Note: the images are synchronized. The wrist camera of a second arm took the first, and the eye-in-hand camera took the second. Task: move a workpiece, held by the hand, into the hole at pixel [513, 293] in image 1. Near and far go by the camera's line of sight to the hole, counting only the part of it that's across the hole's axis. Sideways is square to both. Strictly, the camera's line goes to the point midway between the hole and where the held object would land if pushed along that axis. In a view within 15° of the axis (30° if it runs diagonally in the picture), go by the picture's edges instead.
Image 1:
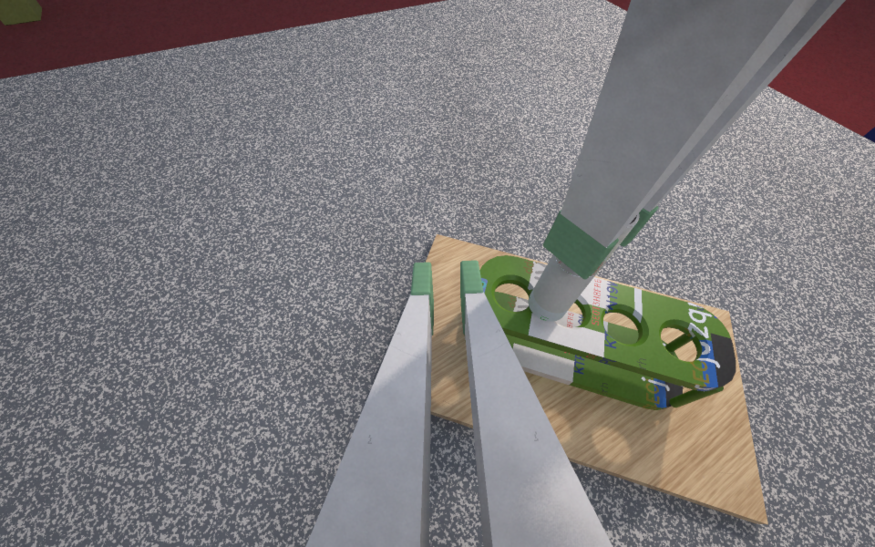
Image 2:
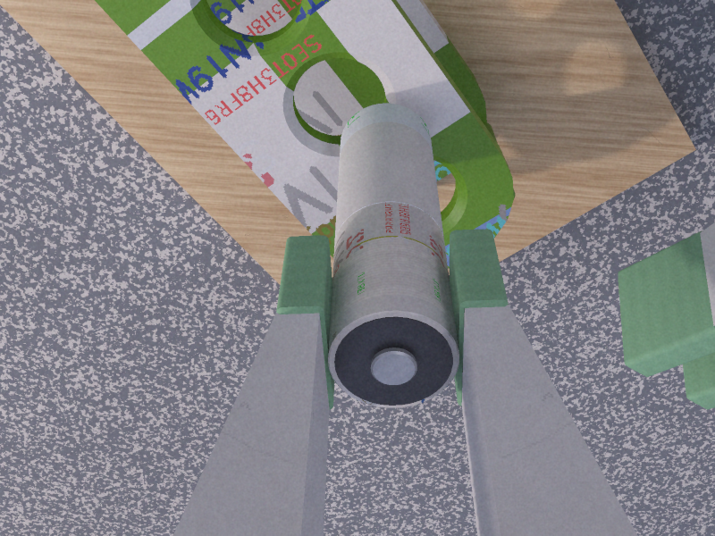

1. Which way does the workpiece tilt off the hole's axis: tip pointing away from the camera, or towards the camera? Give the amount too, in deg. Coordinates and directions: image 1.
2° towards
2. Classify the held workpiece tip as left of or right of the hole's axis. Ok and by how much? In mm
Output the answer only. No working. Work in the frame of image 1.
16 mm right
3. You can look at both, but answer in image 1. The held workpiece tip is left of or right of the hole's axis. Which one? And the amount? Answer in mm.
16 mm right
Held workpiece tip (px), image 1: (546, 305)
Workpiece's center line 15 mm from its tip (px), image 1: (557, 288)
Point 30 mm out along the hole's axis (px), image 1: (529, 258)
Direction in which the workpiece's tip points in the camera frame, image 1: [-0.06, 0.57, 0.82]
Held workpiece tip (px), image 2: (385, 144)
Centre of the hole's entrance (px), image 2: (415, 199)
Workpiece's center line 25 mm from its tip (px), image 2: (388, 209)
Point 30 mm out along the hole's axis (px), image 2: (428, 283)
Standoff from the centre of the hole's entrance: 3 mm
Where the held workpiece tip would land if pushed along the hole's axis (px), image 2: (384, 137)
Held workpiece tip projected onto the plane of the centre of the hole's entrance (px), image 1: (544, 307)
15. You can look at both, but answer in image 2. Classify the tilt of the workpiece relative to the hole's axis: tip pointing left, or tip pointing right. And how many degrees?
2° right
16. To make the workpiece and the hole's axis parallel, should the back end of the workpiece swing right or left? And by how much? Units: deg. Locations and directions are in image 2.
2° right
